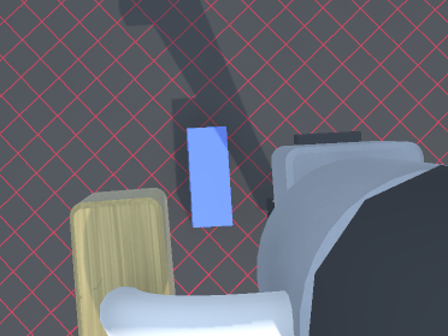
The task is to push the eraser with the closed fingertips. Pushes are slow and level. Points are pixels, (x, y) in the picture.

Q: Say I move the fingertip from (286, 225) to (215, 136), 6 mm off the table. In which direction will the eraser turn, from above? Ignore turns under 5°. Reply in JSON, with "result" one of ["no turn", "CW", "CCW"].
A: {"result": "CCW"}
